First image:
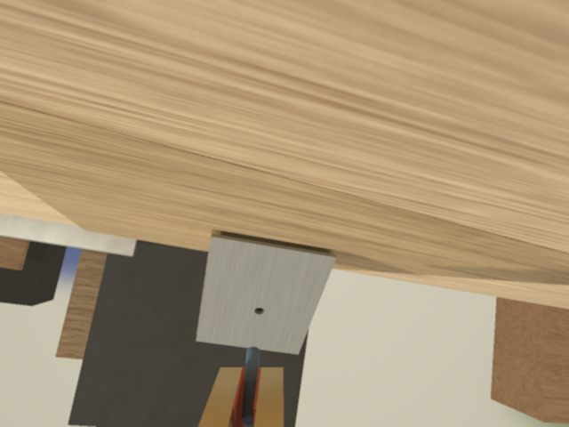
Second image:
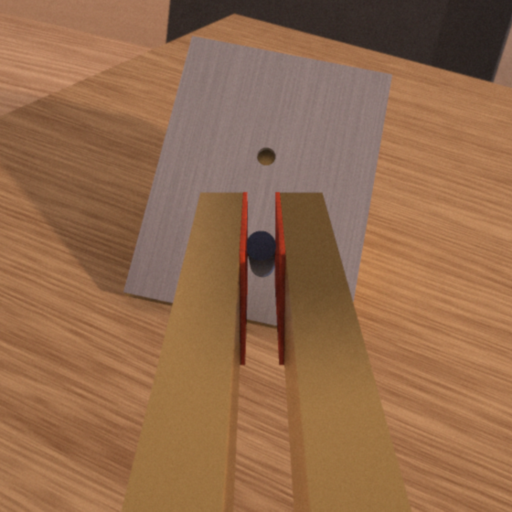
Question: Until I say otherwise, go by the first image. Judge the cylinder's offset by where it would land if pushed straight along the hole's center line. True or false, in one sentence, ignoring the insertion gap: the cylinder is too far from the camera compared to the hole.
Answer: False, it is not too far from the camera.
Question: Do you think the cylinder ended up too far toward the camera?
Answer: Yes
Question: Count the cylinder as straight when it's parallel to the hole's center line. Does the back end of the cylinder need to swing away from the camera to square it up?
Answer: Yes
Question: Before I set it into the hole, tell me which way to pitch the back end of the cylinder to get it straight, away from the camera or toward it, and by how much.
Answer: Away from the camera by 2°
